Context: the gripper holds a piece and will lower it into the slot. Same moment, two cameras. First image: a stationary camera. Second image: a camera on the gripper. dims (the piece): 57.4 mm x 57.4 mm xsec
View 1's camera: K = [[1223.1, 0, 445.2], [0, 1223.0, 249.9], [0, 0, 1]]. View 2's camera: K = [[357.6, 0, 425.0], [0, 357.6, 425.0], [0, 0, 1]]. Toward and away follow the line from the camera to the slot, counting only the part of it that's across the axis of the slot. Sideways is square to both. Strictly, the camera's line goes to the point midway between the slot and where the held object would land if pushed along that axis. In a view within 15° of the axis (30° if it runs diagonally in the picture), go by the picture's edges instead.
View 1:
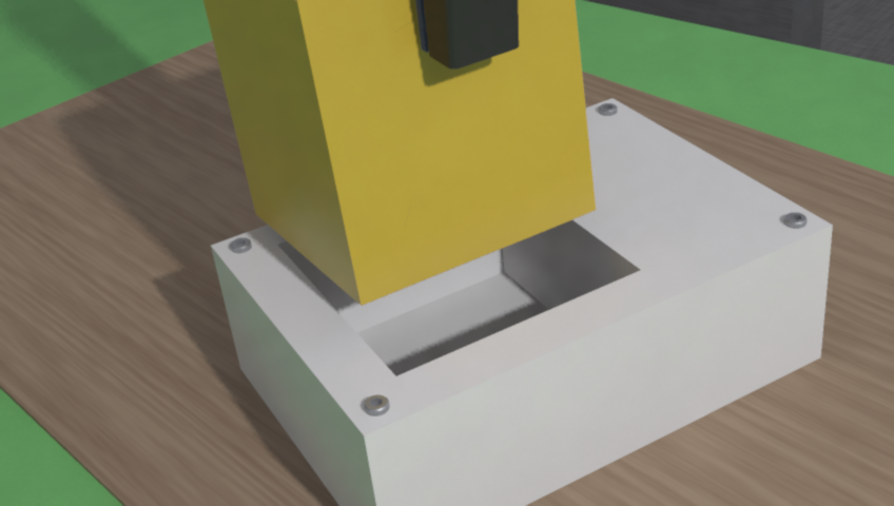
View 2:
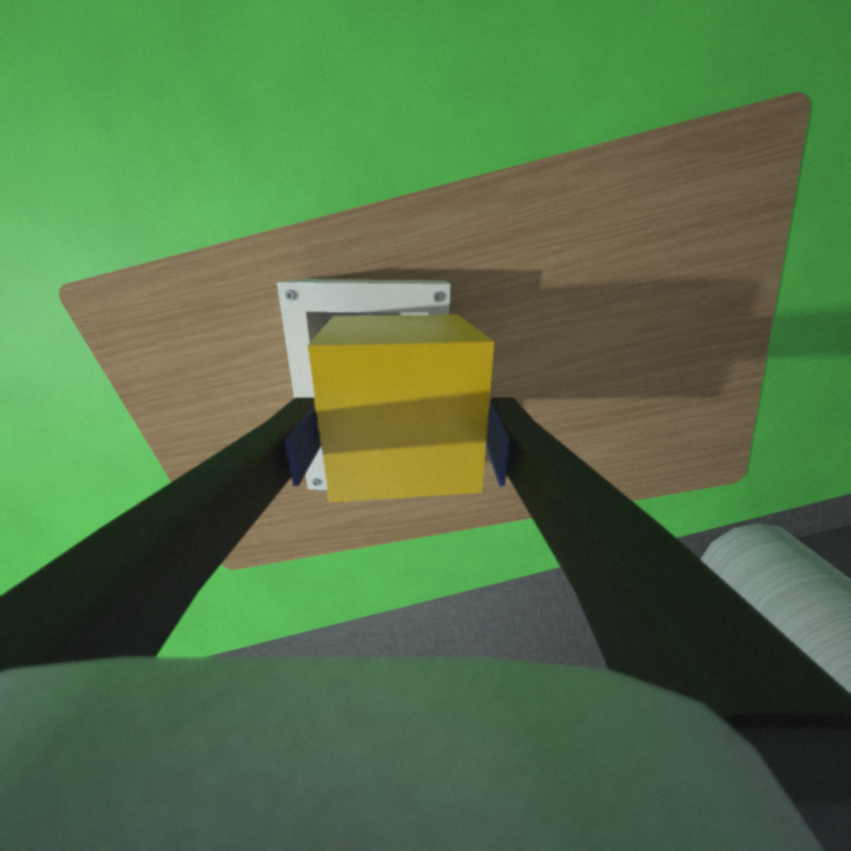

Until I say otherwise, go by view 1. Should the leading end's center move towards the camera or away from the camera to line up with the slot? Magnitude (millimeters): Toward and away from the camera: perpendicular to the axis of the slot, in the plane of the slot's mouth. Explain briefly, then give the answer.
View 1: leading end at (418, 212), slot at (451, 256)
View 2: leading end at (398, 375), slot at (370, 372)
Let g be the gap along the axis, d the offset away from view 1's camera, and s the offset to the right in view 1
s ≈ -6.1 mm
In view 1 it looks 10.7 mm out along the axis: 0.83 g + 0.55 d + 0.01 s = 10.7
In view 2 it looks 12.6 mm across the axis (right is positive): 1.0 d + 0.05 s = 12.6
Solving: g = 4.4 mm, d = 12.9 mm
So: Towards, 12.9 mm
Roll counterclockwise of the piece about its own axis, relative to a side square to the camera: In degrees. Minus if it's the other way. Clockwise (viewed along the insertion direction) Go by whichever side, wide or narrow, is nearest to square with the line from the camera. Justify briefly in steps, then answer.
Across its leading end, its midline runs from (304, 256) to (524, 172)
Square to the camera, that would run from (293, 234) to (543, 190)
So it's rolled about 24° counterclockwise
So: +24
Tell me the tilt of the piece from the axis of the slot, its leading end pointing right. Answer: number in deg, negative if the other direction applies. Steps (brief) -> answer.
Leading end at (418, 212)
30 mm back along its center line: (396, 88)
If it were straight, that would be at (403, 93)
The difference has a component of 6.1 px left
At about 4.67 px/mm, that's 6.1 / 4.67 = 1.3 mm
Its tail end leans asin(1.3 / 30) = 2° that way, so its leading end points right
So: +2
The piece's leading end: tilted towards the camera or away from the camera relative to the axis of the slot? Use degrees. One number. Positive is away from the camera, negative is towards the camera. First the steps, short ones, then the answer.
Leading end at (418, 212)
30 mm back along its center line: (396, 88)
If it were straight, that would be at (403, 93)
The difference has a component of 6.1 px away from the camera
At about 2.04 px/mm, that's 6.1 / 2.04 = 3.0 mm
Its tail end leans asin(3.0 / 30) = 6° that way, so its leading end points towards the camera
So: -6
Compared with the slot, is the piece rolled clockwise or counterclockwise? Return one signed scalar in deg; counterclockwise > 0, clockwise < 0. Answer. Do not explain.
+1
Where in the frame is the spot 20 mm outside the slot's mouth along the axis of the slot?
(442, 178)
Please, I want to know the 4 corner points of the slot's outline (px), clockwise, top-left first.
(277, 244), (495, 163), (641, 270), (396, 376)
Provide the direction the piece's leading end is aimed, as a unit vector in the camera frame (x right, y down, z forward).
[0.15, 0.87, 0.46]
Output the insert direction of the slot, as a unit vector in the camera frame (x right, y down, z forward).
[0.10, 0.83, 0.55]
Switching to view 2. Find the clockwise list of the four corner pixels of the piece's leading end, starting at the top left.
(333, 316), (457, 314), (453, 424), (345, 429)
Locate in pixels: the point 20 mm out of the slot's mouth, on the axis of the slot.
(364, 384)
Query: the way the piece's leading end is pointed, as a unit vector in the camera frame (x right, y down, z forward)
[-0.11, -0.42, 0.90]
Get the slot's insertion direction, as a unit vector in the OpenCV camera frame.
[0.00, -0.41, 0.91]
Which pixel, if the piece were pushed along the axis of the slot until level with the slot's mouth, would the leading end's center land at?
(398, 372)
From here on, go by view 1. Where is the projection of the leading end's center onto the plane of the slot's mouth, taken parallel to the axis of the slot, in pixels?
(420, 228)
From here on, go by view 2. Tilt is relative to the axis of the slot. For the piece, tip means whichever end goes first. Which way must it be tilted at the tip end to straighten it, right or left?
right
